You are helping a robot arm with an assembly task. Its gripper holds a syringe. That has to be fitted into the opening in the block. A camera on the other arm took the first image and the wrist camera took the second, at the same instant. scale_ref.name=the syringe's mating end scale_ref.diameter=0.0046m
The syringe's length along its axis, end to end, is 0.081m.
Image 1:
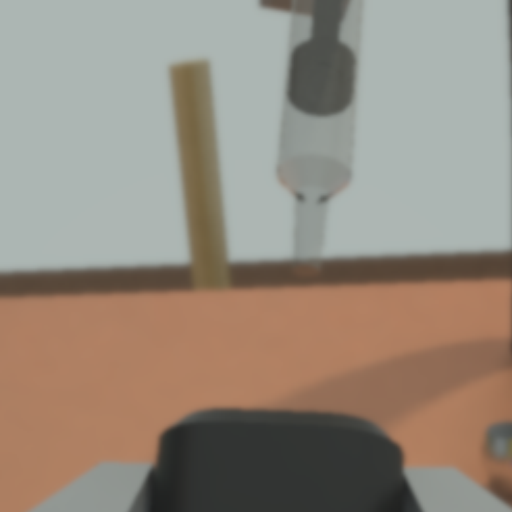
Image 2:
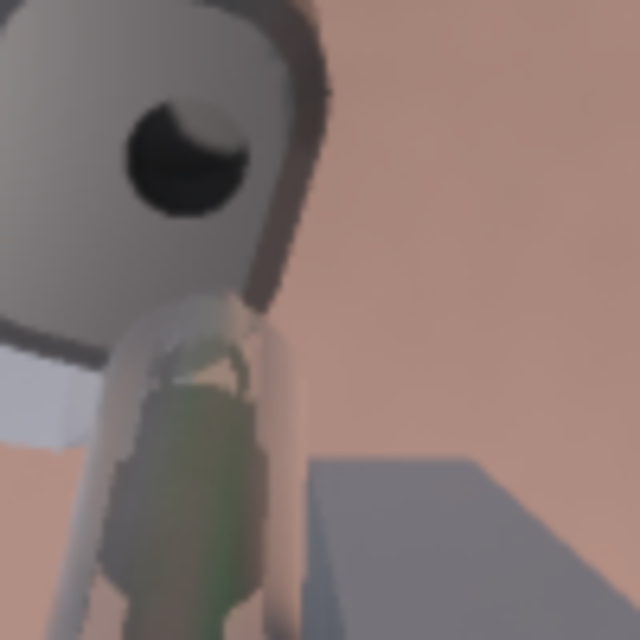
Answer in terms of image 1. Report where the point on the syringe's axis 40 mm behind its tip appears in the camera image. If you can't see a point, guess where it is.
[326, 18]
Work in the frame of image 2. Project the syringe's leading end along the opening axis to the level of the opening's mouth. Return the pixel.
[211, 205]
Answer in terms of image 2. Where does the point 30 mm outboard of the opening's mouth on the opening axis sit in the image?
[182, 283]
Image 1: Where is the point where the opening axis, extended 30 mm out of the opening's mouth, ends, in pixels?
[288, 232]
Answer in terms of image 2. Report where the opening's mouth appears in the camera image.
[186, 158]
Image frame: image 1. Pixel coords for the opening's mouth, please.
[270, 448]
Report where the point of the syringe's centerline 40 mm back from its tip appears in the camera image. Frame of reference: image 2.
[180, 578]
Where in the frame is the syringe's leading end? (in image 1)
[306, 270]
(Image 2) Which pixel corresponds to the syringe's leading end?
[212, 316]
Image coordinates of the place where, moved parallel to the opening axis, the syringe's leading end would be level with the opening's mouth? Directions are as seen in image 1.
[292, 455]
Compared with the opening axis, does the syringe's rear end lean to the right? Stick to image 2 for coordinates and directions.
no
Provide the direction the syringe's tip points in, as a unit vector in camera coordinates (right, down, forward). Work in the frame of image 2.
[0.08, -0.29, 0.95]
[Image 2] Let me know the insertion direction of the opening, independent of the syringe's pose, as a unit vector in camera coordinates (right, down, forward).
[0.04, -0.29, 0.96]
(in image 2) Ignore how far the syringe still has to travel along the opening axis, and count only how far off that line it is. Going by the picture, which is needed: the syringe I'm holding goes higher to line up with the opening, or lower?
higher
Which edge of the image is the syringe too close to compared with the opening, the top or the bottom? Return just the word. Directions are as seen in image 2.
bottom
